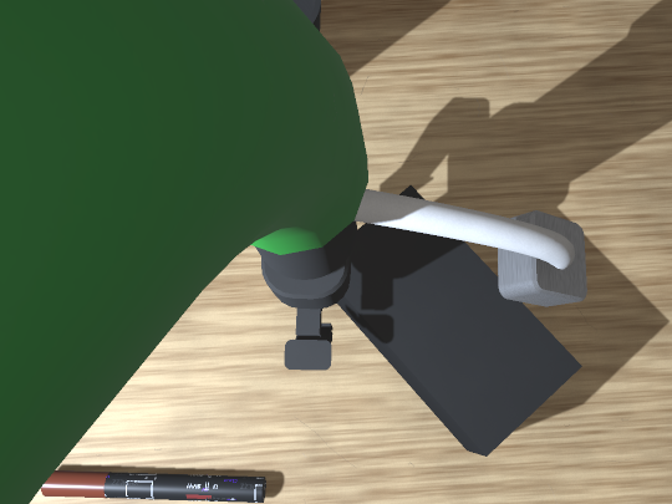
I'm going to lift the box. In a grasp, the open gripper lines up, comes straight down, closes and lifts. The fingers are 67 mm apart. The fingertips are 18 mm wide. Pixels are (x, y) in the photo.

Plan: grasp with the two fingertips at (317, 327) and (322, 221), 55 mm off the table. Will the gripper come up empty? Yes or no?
Yes
